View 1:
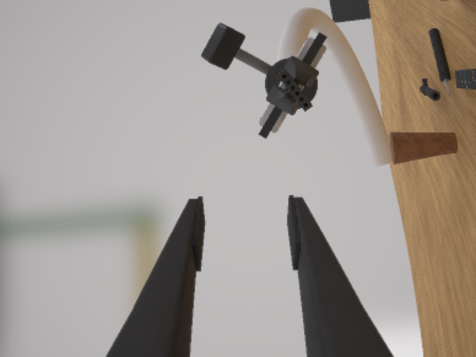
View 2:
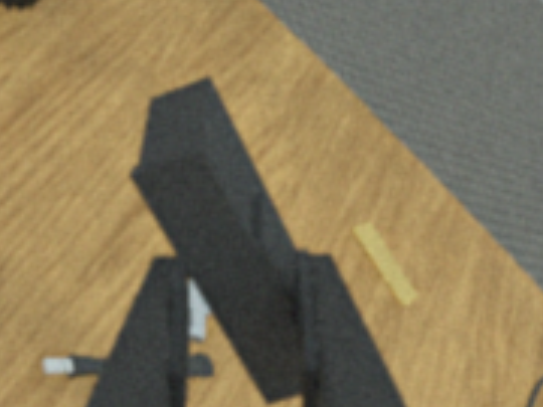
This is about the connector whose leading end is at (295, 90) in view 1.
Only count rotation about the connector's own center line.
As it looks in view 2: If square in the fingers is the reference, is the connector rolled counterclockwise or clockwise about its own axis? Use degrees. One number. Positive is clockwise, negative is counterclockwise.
-23

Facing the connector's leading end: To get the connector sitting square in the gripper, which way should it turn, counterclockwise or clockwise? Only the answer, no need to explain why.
Counterclockwise

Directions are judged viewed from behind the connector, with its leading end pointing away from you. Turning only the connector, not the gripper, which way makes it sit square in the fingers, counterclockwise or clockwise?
Clockwise
